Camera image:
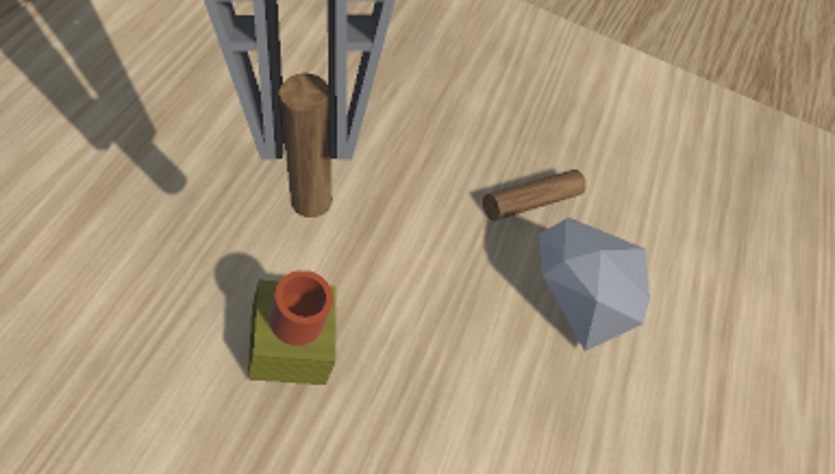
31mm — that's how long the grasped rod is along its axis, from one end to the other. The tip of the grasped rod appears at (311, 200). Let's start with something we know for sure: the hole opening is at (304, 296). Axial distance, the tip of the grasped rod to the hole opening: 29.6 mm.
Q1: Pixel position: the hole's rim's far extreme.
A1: (310, 277)

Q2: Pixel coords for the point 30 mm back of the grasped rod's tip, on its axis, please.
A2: (304, 97)

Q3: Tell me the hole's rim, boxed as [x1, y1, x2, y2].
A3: [282, 276, 326, 316]

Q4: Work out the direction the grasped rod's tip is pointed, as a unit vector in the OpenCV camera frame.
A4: [0.00, 0.60, 0.80]

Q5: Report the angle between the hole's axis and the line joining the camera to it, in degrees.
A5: 27.5 degrees

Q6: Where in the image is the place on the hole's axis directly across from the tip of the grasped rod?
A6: (329, 225)

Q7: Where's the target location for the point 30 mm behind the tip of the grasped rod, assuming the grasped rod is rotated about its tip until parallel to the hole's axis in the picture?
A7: (341, 99)

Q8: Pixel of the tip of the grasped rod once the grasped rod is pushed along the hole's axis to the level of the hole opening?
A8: (289, 273)

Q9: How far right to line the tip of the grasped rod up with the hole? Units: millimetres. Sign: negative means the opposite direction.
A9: 5

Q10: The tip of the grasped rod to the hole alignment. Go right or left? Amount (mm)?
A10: right, 5 mm

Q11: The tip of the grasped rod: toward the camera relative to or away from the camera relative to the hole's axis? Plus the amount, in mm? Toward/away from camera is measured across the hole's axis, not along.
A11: away, 4 mm

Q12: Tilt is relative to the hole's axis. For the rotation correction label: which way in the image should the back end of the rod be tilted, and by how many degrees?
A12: Right, 10.9°

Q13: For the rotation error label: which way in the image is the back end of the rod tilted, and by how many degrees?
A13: Left, 10.9°

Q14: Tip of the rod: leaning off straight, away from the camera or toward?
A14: Away

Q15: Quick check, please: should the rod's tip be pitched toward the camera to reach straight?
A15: Yes
